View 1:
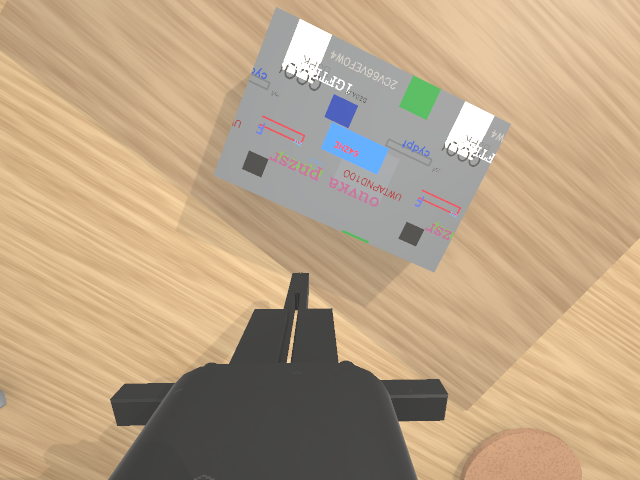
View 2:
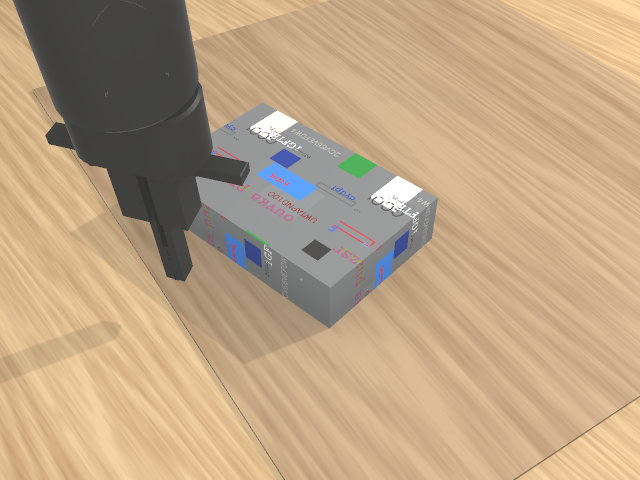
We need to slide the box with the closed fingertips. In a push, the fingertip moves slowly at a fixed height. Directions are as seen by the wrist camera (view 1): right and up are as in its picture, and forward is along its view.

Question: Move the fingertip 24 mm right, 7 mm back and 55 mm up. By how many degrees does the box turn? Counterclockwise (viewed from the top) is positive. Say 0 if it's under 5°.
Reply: 0

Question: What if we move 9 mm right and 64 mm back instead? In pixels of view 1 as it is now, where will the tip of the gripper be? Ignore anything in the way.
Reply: (311, 311)

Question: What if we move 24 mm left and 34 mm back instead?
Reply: (243, 292)
